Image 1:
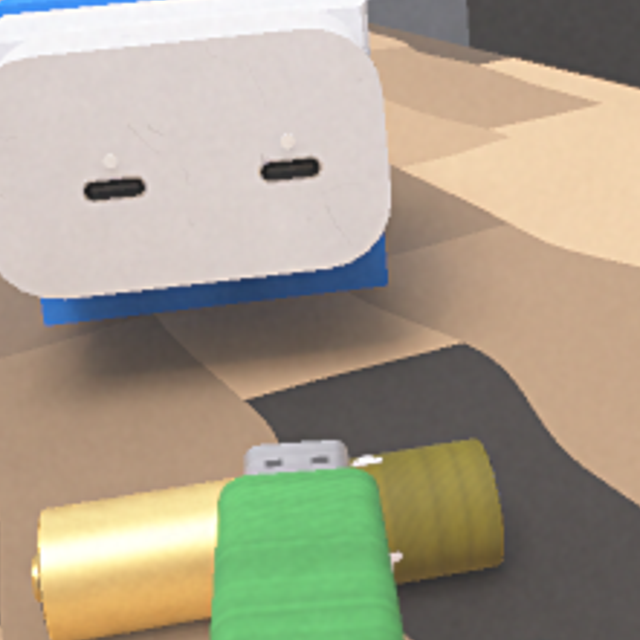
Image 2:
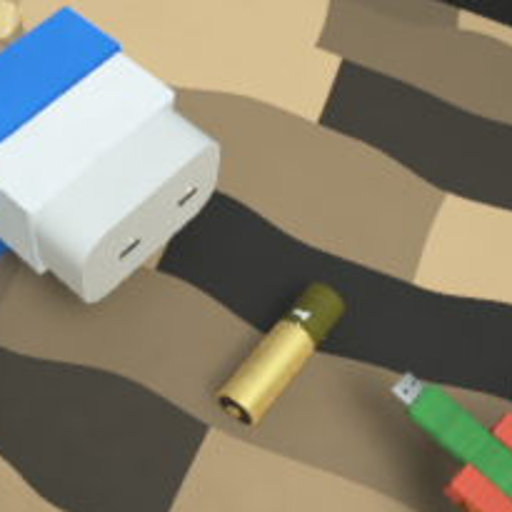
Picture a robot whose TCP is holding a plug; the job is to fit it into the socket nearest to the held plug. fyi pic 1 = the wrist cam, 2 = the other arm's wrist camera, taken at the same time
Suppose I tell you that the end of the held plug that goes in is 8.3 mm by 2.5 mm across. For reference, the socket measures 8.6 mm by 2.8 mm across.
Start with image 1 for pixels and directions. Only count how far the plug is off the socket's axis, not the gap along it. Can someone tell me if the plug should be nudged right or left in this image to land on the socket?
It should be nudged right.

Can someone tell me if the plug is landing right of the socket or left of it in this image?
It's landing left of it.
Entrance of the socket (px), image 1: [290, 169]
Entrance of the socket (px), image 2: [187, 197]
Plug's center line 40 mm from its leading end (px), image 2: [503, 472]
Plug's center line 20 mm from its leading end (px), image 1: [304, 605]
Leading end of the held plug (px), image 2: [398, 381]

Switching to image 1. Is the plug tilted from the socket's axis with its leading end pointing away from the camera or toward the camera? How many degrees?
Toward, 1°
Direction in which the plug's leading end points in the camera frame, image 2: [-0.69, -0.61, 0.38]
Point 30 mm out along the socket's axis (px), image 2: [262, 256]
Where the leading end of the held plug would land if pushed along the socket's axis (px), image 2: [180, 204]
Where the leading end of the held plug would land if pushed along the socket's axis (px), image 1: [269, 177]
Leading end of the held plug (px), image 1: [296, 455]

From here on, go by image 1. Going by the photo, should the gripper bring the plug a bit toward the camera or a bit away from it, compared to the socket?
A bit toward the camera, 1 mm.

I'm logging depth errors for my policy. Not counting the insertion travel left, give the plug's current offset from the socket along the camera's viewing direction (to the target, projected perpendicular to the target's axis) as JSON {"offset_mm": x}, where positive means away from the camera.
{"offset_mm": 1}
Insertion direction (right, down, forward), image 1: [-0.10, -0.24, 0.97]
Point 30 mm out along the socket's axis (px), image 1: [300, 233]

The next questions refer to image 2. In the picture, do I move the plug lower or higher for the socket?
Move it higher in the picture.

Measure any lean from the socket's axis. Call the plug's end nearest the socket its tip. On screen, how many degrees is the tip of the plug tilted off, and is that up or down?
2°, up
